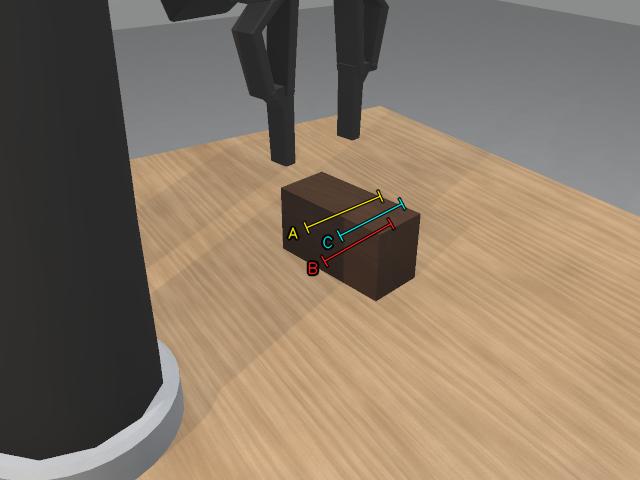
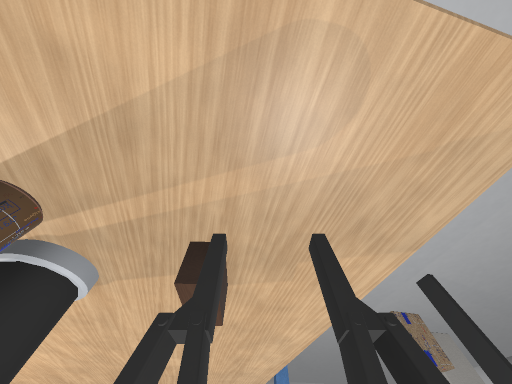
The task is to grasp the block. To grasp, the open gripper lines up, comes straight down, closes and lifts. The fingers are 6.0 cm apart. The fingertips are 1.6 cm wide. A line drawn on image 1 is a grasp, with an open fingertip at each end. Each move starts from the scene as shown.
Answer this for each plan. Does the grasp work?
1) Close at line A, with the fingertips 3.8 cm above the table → Yes.
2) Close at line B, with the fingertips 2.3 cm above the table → Yes.
